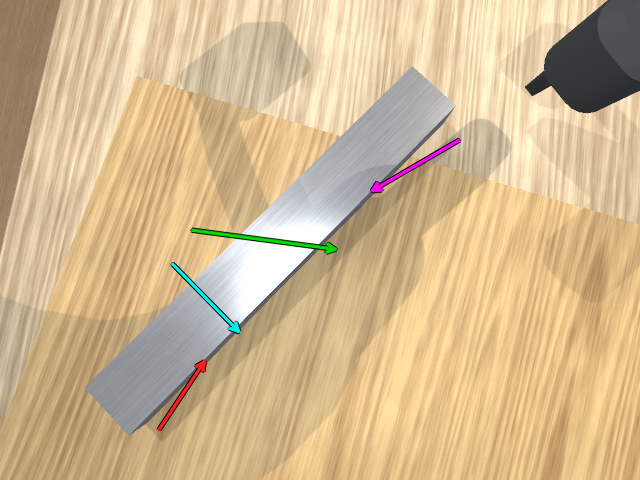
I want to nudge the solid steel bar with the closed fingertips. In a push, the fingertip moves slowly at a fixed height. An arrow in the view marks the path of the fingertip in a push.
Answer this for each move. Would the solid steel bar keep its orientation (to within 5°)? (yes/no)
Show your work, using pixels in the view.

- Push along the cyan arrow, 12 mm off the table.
Center of mass: [280, 243]
Path: [172, 264] to [238, 331]
Looking along the push, its line passes 53 mm right of the center of mass.
Pushing on the right turns it counterclockwise.
Answer: no
